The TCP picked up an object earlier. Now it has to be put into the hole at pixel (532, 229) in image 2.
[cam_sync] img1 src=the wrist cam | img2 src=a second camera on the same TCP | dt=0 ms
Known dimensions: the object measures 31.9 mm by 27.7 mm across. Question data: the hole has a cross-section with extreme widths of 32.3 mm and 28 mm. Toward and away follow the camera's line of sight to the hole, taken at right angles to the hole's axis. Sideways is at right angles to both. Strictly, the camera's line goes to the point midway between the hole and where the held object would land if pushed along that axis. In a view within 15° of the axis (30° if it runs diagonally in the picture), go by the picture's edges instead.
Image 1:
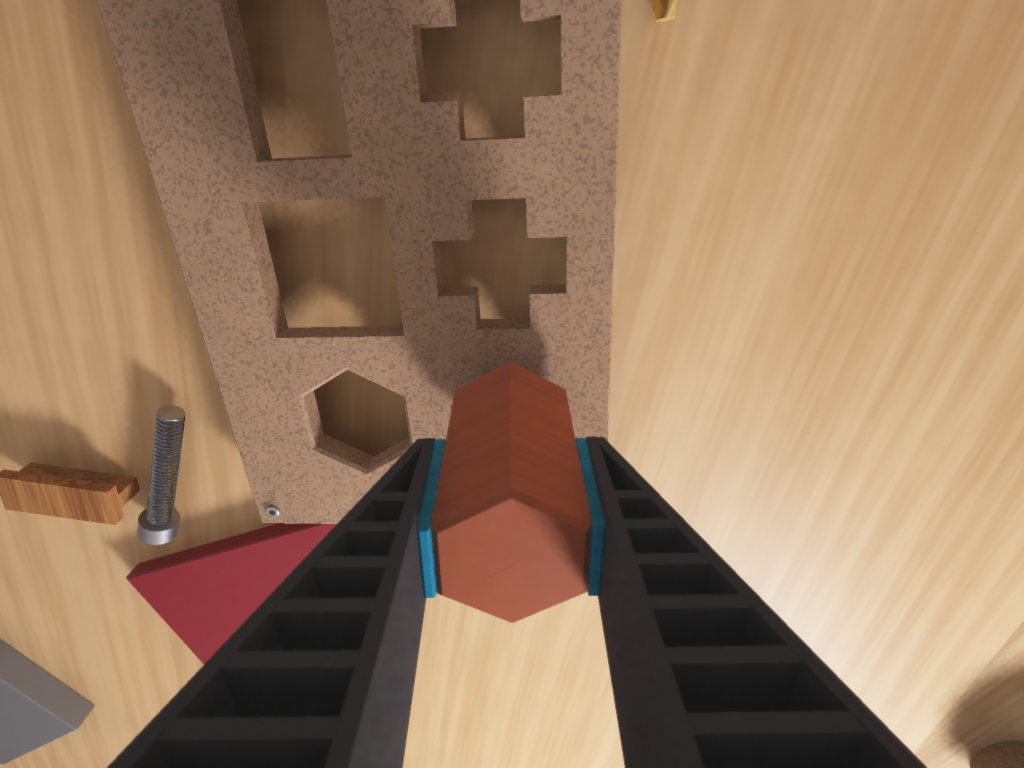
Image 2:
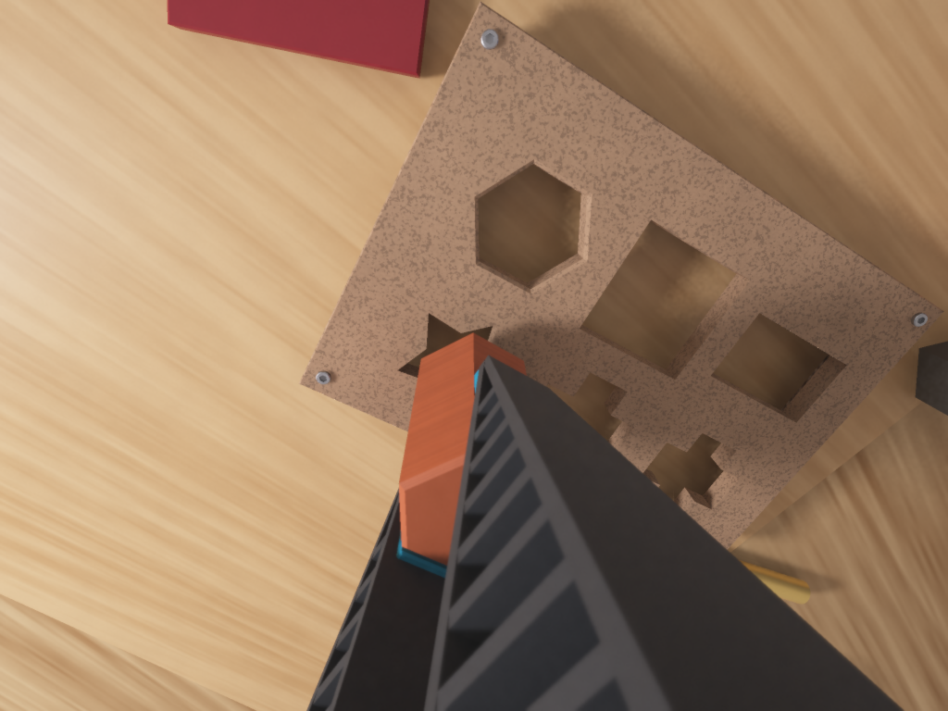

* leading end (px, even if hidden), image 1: (510, 415)
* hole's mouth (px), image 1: (356, 423)
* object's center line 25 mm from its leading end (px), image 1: (511, 472)
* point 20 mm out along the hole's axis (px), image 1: (331, 465)
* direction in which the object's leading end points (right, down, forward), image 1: [-0.01, -0.45, 0.89]
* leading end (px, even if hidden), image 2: (471, 383)
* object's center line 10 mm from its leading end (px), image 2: (471, 402)
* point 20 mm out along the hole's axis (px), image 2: (545, 244)
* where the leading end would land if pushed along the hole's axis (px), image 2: (471, 374)
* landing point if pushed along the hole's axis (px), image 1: (512, 404)
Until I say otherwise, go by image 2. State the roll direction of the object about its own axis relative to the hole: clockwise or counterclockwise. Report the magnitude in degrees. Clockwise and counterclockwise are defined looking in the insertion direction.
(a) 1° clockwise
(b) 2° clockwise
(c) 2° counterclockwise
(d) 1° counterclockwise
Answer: b
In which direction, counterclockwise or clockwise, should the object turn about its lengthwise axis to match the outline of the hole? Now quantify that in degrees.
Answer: 2° counterclockwise
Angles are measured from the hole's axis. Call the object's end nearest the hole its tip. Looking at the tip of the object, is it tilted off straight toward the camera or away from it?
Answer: Toward
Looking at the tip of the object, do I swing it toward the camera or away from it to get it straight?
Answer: Away
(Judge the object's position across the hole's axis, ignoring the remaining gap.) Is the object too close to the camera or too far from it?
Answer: Too far
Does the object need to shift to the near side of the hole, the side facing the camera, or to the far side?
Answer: near
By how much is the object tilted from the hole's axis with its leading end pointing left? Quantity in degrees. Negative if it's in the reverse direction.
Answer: -3
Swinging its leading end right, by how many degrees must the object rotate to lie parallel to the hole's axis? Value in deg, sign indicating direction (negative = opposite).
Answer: -3
